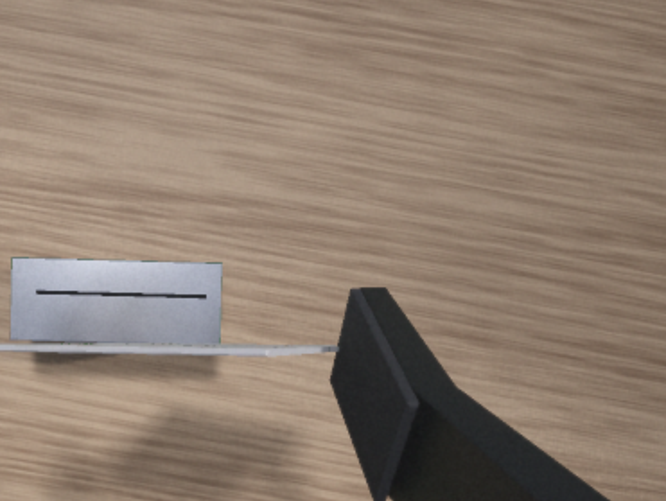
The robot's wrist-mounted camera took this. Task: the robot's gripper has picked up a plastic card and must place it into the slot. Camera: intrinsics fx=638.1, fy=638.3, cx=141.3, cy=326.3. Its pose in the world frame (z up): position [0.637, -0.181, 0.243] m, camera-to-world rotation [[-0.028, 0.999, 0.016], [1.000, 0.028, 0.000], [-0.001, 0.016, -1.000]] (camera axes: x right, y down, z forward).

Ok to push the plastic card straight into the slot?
Not yet. Swing the plastic card's rear end 27° right and 2° down in the image, pivoting on its tip. Move the plastic card 35.9 mm left and 14.6 mm up in the image. Then guide it straight in.
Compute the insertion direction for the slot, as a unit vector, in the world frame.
[0.00, 0.00, -1.00]
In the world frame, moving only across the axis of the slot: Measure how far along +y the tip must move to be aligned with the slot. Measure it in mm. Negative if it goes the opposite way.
-36.3
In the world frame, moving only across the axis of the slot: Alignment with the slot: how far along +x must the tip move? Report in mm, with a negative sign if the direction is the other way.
-13.6
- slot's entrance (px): (121, 294)
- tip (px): (256, 346)
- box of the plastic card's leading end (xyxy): [165, 343, 361, 349]
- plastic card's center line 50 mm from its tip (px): (178, 347)
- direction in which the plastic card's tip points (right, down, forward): [0.45, 0.02, 0.89]
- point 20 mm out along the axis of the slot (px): (118, 292)
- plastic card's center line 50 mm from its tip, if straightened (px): (307, 359)
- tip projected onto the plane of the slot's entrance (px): (233, 340)
